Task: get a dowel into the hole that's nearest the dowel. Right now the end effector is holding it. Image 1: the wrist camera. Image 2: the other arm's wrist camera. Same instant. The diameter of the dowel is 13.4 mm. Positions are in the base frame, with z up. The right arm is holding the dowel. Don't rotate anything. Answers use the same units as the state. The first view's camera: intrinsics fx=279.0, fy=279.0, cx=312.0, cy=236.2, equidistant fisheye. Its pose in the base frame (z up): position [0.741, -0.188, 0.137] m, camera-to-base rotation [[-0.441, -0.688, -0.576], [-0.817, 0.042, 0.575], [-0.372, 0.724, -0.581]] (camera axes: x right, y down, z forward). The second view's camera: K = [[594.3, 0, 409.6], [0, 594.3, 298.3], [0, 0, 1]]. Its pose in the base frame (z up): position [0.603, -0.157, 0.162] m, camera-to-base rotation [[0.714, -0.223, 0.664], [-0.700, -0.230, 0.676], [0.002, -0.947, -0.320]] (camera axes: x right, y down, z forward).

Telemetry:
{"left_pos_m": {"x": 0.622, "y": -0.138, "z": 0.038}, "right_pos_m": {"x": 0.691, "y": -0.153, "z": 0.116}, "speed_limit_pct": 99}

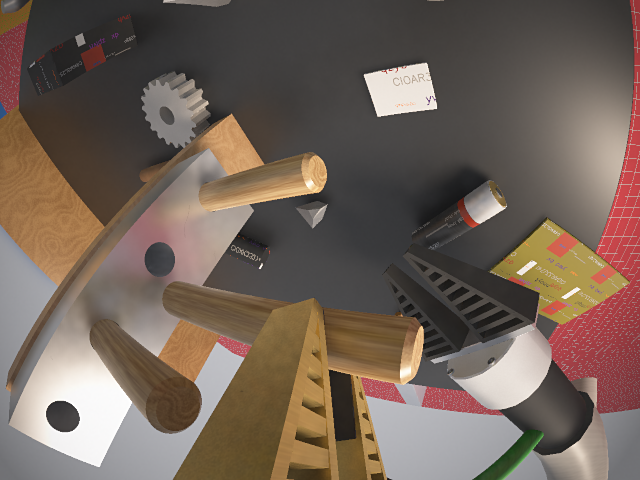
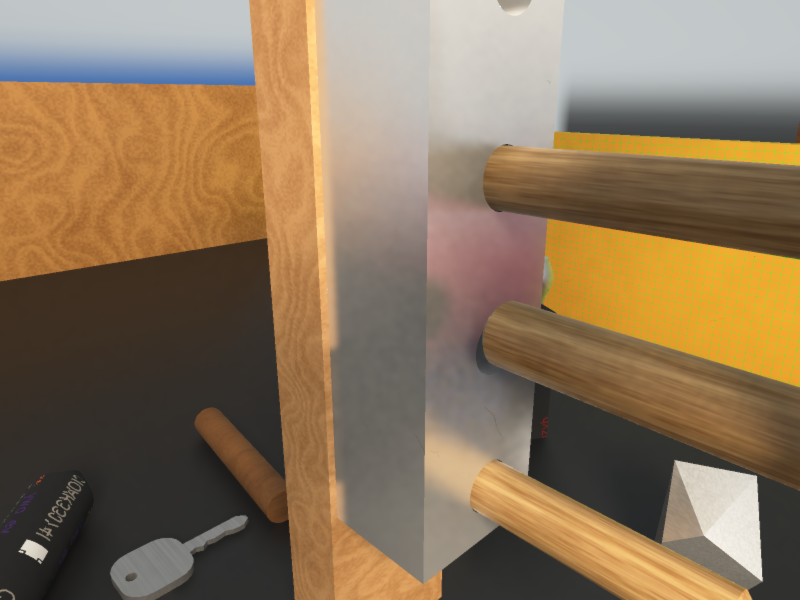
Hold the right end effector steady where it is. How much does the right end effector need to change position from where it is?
{"x": 0.000, "y": 0.000, "z": 0.000}
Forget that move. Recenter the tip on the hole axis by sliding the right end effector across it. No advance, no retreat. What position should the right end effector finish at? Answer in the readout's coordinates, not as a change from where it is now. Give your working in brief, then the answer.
Now at {"x": 0.691, "y": -0.153, "z": 0.116}
Move by {"x": 0.011, "y": 0.000, "z": -0.009}
x: 0.691 + 0.011 = 0.702
y: -0.153 + 0.000 = -0.153
z: 0.116 - 0.009 = 0.107
So: {"x": 0.702, "y": -0.153, "z": 0.107}
